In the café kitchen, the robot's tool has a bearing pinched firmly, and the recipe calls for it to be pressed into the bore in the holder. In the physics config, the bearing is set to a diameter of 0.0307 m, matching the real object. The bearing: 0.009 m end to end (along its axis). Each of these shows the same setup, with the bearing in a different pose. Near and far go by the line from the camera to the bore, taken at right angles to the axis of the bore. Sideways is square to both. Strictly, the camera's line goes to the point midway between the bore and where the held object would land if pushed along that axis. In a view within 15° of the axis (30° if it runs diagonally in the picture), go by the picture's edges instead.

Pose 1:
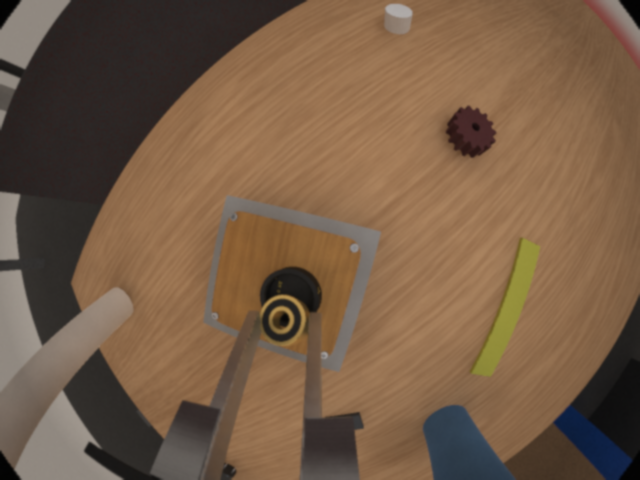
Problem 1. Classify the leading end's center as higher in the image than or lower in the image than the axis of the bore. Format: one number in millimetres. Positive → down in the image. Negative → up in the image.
12.8

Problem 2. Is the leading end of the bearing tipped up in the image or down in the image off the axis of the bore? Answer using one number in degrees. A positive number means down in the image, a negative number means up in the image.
23.7
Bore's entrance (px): (288, 299)
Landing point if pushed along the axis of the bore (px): (290, 318)

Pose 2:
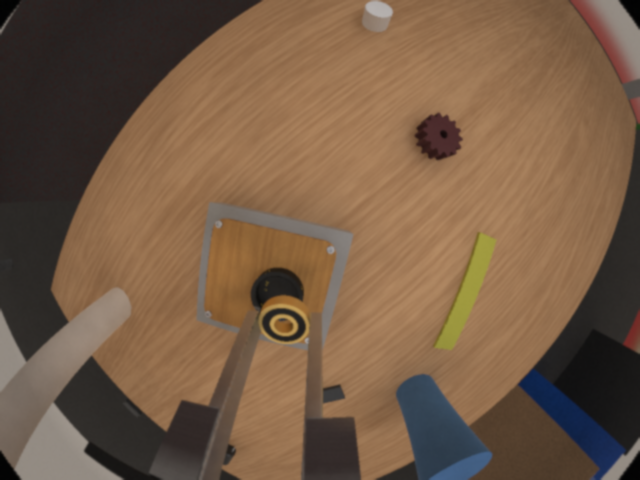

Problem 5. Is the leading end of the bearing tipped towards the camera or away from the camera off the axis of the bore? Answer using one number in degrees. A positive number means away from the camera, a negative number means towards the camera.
-10.5
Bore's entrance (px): (276, 297)
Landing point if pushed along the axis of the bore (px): (291, 298)

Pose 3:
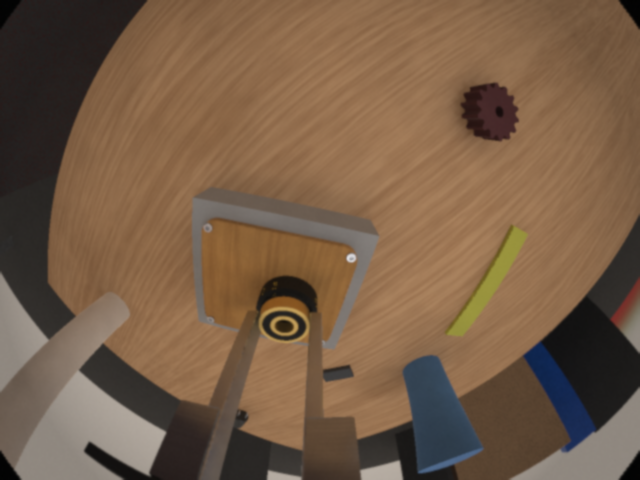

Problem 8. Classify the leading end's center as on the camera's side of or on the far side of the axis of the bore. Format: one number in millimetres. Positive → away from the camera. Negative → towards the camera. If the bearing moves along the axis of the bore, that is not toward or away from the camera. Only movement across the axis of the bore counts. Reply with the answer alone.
-2.2

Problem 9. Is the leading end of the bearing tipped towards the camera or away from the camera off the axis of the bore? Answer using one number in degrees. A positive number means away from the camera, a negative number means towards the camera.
0.7
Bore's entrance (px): (286, 312)
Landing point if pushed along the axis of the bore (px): (286, 309)

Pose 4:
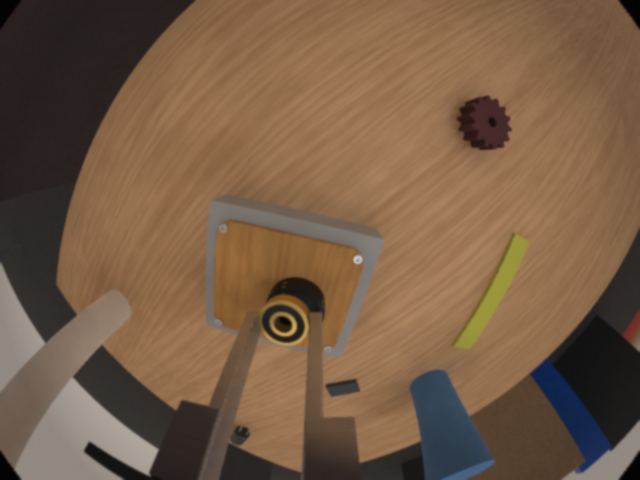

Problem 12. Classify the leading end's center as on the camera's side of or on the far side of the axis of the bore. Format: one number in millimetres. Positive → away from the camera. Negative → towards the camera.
-1.8

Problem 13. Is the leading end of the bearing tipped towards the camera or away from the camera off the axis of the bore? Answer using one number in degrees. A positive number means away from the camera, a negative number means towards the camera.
7.6
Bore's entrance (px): (294, 312)
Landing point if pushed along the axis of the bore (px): (289, 309)

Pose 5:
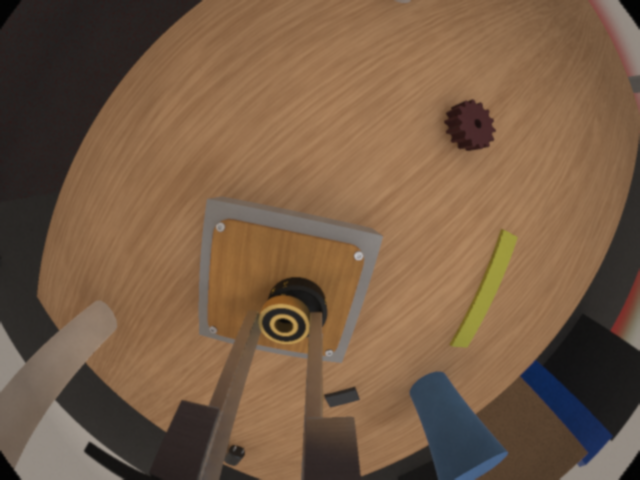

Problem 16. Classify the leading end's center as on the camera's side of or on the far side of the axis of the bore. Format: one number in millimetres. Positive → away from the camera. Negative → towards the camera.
1.0

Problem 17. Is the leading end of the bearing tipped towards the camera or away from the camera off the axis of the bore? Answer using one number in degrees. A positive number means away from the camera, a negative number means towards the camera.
-5.7
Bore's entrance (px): (296, 313)
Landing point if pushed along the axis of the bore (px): (286, 313)

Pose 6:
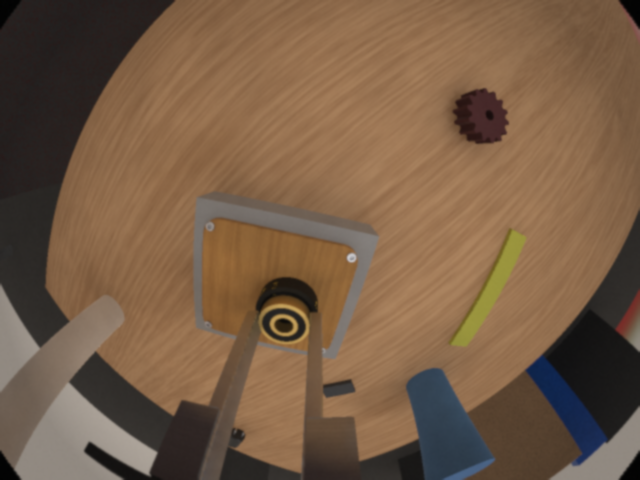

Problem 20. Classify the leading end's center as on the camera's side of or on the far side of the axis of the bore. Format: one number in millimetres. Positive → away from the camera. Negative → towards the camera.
0.0

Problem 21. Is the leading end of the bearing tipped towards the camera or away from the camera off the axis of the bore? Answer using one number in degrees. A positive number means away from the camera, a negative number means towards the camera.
0.0
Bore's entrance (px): (286, 314)
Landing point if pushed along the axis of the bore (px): (286, 314)

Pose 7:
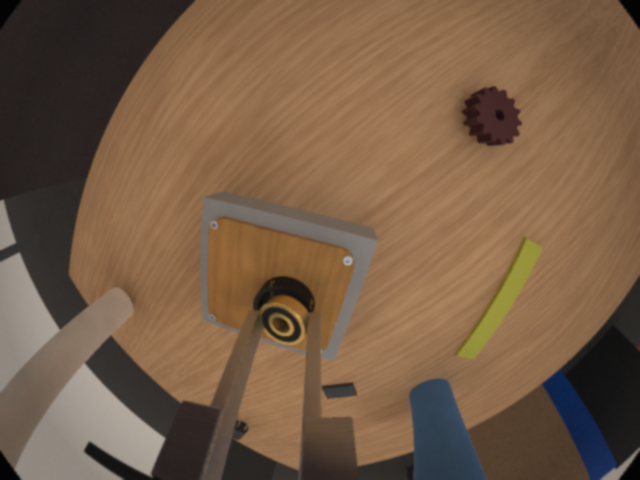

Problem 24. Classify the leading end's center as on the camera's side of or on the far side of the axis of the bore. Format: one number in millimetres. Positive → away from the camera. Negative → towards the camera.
-3.5
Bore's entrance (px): (281, 312)
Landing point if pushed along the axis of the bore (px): (289, 311)

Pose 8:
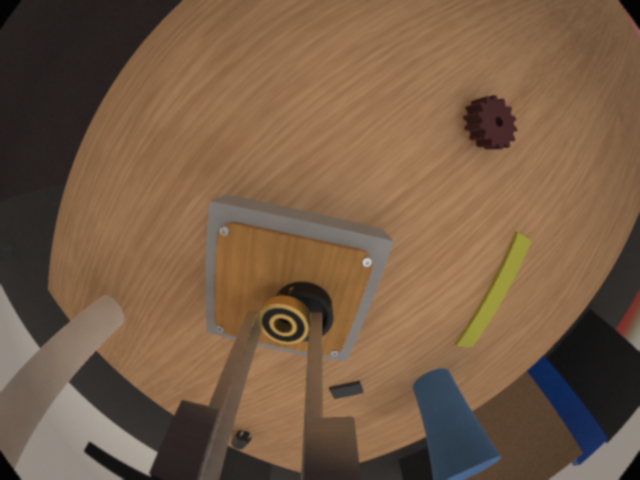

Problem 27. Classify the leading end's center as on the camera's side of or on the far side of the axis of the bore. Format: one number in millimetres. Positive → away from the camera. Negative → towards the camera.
-1.5

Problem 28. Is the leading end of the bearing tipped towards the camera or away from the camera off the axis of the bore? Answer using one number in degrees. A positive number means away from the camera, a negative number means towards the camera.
-1.6
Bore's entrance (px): (301, 318)
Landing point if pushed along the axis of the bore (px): (287, 314)
